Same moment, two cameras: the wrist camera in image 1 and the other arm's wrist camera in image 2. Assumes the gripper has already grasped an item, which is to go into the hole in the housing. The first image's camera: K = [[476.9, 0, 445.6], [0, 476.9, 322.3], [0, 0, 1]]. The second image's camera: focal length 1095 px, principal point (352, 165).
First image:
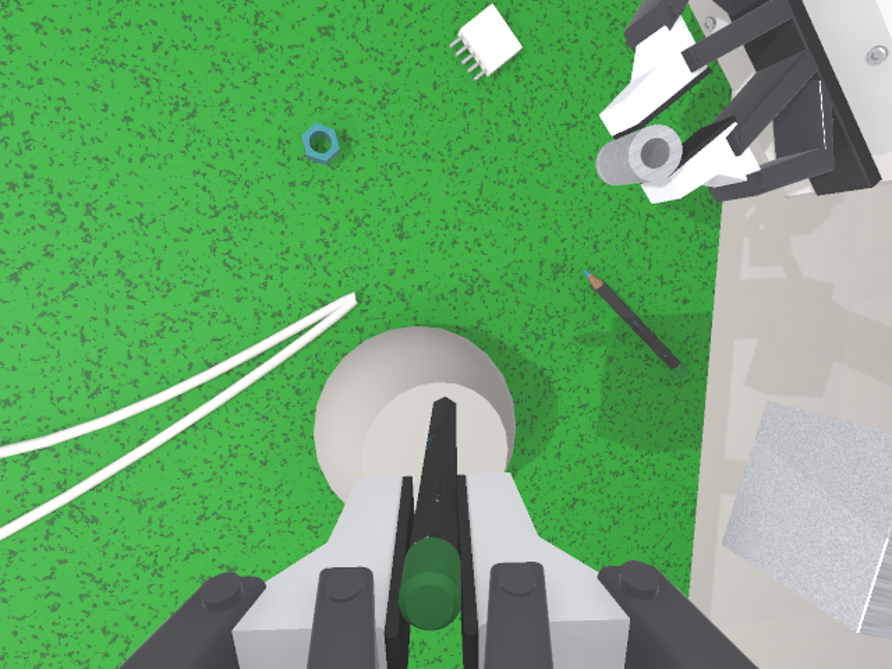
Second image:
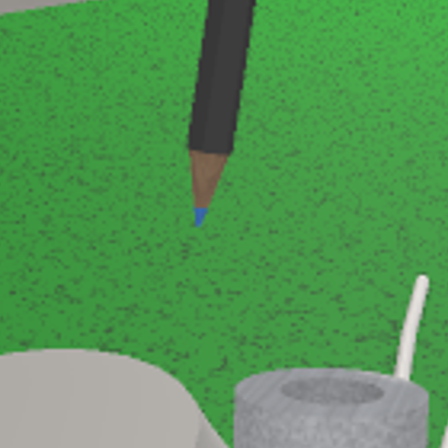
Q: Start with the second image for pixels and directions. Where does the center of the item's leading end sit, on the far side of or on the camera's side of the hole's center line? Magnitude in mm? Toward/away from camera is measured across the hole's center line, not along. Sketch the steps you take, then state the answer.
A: The second image: leading end at (198, 225), hole at (332, 390)
The first image: leading end at (445, 397), hole at (655, 153)
Let g be the gap along the axis, d the offset away from the second image's camera, and s the offset to the right in the second image
s ≈ -15.1 mm
In the second image it looks 25.6 mm out along the axis: 0.97 g + 0.25 d + 0.02 s = 25.6
In the first image it looks -69.2 mm out along the axis: 0.39 g - 0.81 d - 0.43 s = -69.2
Solving: g = 2.3 mm, d = 94.6 mm
Answer: 94.6 mm to the far side
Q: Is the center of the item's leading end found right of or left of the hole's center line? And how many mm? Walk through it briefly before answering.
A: Leading end at (198, 225), hole at (332, 390)
Gap along the axis ≈ 2.5 mm
Pushed straight in, it lands at (197, 240)
Its miss has a component of 124.0 px left
Scale that way ≈ 8.21 px/mm
Offset = 124.0 / 8.21 = 15.1 mm
Answer: 15.1 mm left
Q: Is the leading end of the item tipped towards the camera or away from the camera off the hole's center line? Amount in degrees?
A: 4° away
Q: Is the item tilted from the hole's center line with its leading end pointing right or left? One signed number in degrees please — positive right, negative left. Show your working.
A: Leading end at (198, 225)
30 mm back along its center line: (225, 44)
If it were straight, that would be at (205, 42)
The difference has a component of 20.7 px right
At about 6.21 px/mm, that's 20.7 / 6.21 = 3.3 mm
Its rear end leans asin(3.3 / 30) = 6° that way, so its leading end points left
Answer: -6
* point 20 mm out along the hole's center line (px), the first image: (689, 144)
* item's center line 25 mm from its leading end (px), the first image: (443, 422)
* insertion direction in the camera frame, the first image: [0.00, -0.24, 0.97]
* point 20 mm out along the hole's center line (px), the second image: (343, 140)
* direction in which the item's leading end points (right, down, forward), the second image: [-0.16, 0.98, 0.11]
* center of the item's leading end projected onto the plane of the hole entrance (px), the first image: (445, 394)
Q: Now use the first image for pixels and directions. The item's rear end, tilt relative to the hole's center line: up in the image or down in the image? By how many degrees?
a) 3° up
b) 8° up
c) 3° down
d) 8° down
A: b
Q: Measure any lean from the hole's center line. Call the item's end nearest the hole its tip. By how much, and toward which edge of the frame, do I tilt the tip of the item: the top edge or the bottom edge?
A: 8° toward the top edge
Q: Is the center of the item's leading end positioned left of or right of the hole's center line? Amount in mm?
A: 60.5 mm left
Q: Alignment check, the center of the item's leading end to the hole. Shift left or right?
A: right
